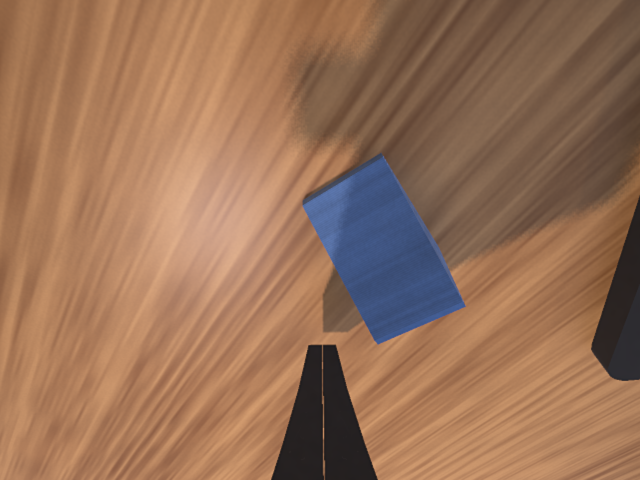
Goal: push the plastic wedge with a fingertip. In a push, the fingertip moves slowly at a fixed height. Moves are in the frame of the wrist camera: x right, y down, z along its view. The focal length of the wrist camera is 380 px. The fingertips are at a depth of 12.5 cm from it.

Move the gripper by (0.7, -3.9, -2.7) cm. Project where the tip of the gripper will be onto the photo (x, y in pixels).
(351, 238)

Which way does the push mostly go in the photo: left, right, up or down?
up

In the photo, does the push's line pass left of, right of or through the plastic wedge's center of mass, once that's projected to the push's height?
Left of it

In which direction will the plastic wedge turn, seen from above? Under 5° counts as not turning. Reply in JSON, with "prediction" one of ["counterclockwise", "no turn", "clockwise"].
{"prediction": "clockwise"}

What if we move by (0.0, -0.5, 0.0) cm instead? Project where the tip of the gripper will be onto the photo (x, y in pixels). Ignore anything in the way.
(322, 343)
